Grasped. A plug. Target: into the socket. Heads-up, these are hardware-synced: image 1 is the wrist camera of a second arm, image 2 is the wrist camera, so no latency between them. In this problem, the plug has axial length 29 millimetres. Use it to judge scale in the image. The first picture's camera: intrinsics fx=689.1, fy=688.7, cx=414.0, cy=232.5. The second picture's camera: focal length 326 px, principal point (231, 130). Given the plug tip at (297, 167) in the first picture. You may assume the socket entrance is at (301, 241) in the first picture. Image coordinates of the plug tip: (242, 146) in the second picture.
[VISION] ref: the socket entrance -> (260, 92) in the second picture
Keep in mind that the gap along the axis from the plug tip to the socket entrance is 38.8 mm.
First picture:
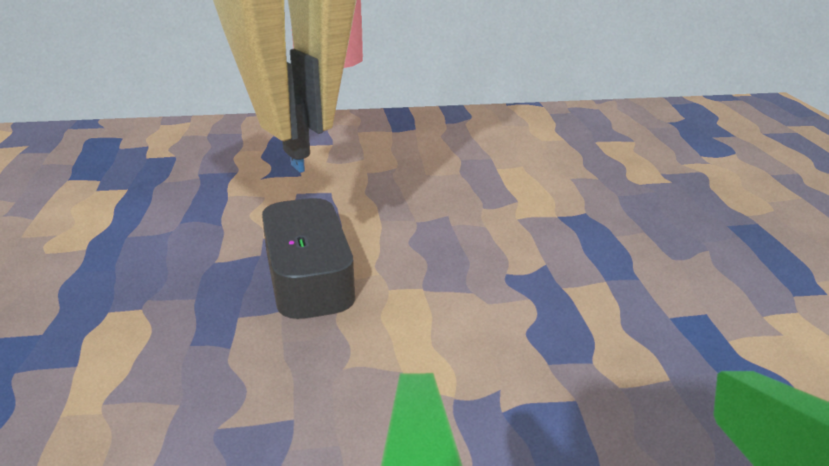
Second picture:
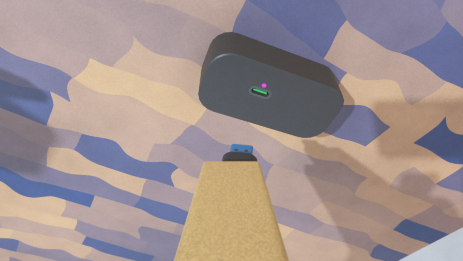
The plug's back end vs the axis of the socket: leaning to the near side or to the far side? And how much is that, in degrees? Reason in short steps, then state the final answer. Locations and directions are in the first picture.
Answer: Tip at (297, 167)
10 mm back along its center line: (296, 145)
If it were straight, that would be at (295, 143)
The difference has a component of 1.4 px to the near side
At about 0.99 px/mm, that's 1.4 / 0.99 = 1.4 mm
Its back end leans asin(1.4 / 10) = 8° that way, so its tip points to the far side
Answer: 8° to the near side

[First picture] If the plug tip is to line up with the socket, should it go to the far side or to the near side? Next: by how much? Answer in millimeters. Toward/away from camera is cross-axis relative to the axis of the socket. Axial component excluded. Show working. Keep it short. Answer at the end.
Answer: The first picture: tip at (297, 167), socket at (301, 241)
The second picture: tip at (242, 146), socket at (260, 92)
Let g be the gap along the axis, d the offset away from the first picture's camera, and s the offset to the right in the first picture
s ≈ 1.2 mm
In the first picture it looks 28.7 mm out along the axis: 0.87 g + 0.5 d = 28.7
In the second picture it looks -8.8 mm across the axis (right is positive): 0.82 d - 0.58 s = -8.8
Solving: g = 38.7 mm, d = -9.9 mm
Answer: 9.9 mm to the far side

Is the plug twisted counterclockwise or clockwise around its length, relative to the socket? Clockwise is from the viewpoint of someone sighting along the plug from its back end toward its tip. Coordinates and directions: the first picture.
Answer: counterclockwise

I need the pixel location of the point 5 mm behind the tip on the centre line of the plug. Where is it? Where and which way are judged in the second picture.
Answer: (240, 155)

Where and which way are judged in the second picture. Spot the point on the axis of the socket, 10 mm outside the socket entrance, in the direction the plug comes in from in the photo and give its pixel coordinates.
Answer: (261, 105)

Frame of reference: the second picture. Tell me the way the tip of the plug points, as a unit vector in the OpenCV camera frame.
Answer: [0.13, -0.63, 0.77]

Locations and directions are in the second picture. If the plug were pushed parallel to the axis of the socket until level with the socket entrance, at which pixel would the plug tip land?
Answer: (240, 86)

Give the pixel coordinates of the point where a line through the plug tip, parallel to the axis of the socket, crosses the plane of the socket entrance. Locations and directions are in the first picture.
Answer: (305, 253)
